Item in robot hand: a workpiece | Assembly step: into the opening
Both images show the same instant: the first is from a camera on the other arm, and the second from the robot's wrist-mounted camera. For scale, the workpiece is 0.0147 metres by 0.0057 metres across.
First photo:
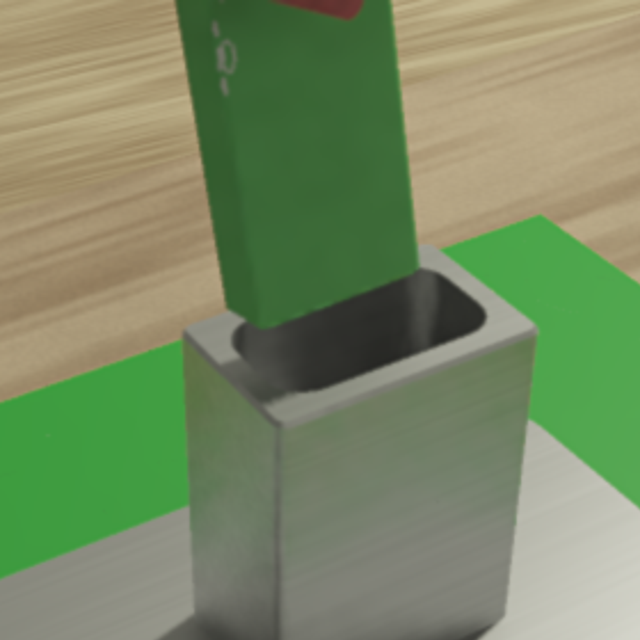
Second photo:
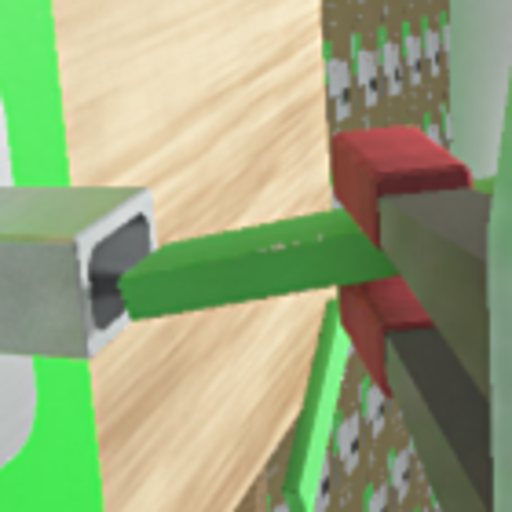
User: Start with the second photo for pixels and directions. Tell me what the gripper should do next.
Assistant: Swing the workpiece's tail end 12° toward the bottom of the picture and 5° away from the viewer, pivoting on its tip. Move the workpiece 3.3 mm away from the viewer. Then push it straight in.
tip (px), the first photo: (324, 292)
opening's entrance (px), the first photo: (359, 326)
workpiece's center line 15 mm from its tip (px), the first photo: (298, 100)
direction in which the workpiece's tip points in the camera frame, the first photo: [0.15, 0.85, 0.51]
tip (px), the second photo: (146, 282)
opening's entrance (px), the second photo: (122, 269)
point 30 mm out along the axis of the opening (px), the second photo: (363, 278)
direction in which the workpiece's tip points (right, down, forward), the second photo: [-0.84, 0.19, 0.51]
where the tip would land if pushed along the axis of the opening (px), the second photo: (111, 280)
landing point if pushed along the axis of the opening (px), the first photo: (323, 342)

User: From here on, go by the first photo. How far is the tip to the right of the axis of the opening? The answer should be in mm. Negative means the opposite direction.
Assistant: -2.8

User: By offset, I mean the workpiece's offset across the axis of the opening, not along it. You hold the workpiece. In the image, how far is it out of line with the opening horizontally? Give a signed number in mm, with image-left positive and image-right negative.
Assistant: +2.8 mm
